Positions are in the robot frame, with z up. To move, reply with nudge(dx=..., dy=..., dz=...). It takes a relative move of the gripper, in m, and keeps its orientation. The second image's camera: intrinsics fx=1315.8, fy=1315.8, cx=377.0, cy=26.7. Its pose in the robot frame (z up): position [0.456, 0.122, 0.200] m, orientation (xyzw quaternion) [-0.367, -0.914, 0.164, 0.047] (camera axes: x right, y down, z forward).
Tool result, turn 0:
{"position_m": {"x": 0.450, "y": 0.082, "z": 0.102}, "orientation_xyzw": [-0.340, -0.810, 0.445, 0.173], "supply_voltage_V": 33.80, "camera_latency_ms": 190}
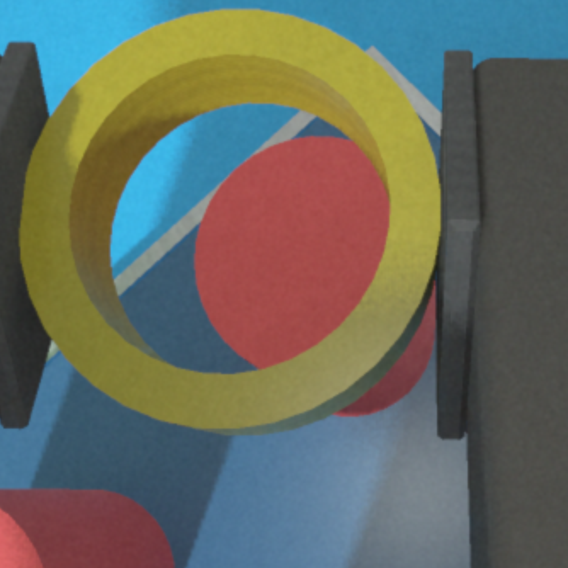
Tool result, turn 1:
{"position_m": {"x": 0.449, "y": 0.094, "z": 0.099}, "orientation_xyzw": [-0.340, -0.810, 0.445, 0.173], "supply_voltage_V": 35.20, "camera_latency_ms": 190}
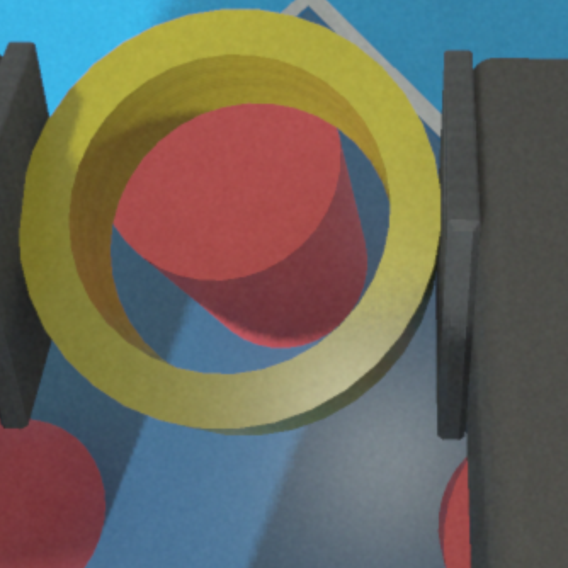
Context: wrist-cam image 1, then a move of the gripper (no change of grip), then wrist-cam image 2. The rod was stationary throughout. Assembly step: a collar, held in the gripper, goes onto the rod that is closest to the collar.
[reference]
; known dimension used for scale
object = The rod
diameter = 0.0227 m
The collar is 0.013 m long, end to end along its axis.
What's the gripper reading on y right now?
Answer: 0.094 m
